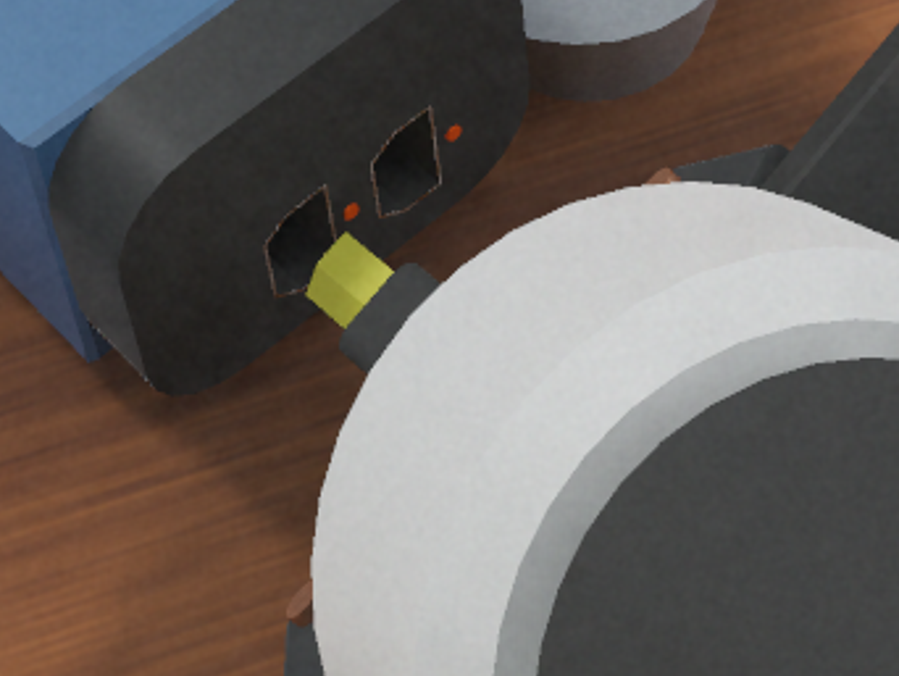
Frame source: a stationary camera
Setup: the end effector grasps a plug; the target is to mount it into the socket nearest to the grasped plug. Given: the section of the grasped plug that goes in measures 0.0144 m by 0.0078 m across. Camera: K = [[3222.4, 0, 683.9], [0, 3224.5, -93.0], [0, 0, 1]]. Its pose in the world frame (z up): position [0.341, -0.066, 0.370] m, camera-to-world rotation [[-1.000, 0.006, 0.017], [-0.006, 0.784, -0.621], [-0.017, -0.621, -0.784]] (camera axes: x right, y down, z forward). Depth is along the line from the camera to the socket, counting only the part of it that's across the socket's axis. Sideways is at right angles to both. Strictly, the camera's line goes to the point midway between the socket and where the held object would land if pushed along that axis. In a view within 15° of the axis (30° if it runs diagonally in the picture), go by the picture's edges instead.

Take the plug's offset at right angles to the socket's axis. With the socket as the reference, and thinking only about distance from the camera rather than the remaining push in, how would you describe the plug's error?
Closer to the camera than the target
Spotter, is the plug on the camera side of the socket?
Yes
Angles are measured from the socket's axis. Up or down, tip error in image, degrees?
Down 3°
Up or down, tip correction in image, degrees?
Up 3°
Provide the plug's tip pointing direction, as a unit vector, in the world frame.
[0.69, -0.71, -0.14]
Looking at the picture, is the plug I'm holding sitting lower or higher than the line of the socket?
higher
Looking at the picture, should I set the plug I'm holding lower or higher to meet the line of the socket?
lower
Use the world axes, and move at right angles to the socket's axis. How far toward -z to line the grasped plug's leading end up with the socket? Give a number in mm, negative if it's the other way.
2.7
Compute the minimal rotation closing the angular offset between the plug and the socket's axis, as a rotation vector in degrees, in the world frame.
[-6, -6, -1]
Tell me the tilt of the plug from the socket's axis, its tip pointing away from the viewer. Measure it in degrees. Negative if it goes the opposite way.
7
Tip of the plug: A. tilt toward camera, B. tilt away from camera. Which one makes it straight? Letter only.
A
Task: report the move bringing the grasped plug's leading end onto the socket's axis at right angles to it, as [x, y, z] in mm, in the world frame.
[-0.1, -0.1, -2.7]
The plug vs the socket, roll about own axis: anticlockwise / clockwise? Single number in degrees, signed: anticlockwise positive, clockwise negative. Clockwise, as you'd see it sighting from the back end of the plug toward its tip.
19
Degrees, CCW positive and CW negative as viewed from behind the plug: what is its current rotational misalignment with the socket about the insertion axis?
19°
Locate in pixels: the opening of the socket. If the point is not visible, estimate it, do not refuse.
(301, 247)
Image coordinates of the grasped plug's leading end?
(348, 284)
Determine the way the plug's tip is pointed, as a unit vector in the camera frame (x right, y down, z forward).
[-0.69, -0.46, 0.56]
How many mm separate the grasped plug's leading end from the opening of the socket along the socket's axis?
8.7 mm
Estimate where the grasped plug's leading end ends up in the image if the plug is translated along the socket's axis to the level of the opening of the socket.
(297, 235)
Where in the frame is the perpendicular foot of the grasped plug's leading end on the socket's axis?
(351, 296)
